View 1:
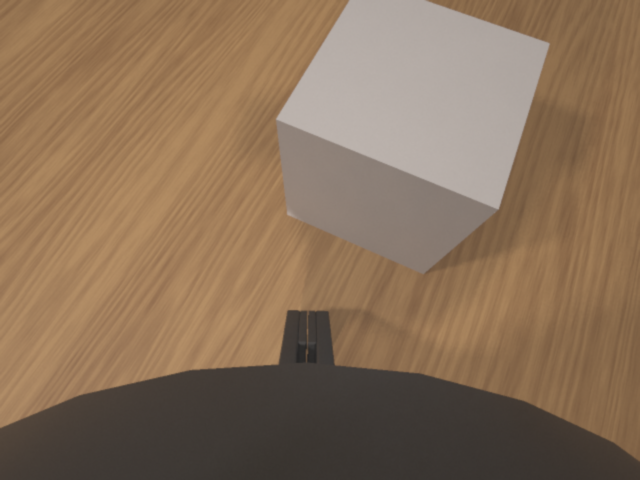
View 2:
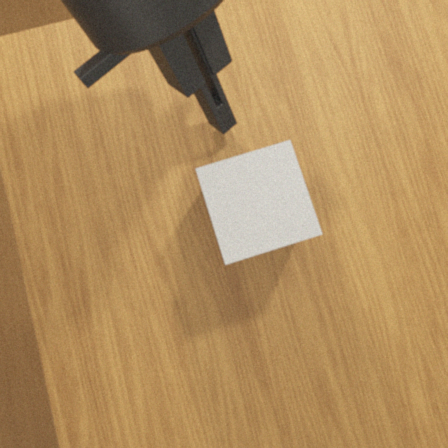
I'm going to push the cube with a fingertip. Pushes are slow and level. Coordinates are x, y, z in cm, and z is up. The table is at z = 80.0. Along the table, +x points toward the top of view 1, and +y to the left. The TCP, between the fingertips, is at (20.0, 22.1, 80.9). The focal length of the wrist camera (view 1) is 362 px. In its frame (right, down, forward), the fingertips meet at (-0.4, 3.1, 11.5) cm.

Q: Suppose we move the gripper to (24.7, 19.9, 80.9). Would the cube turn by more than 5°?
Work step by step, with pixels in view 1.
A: The push goes from (307, 339) to (367, 206).
In view 1, it goes mostly up.
The center of mass is at (396, 143). Projected to the push's height, it's at (384, 173).
The push's line passes through the center of mass.
Pushing up, through the center of mass, slides it with almost no turn.
Answer: No.

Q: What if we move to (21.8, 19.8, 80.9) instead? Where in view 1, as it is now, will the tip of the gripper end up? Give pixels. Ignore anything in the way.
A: (374, 286)
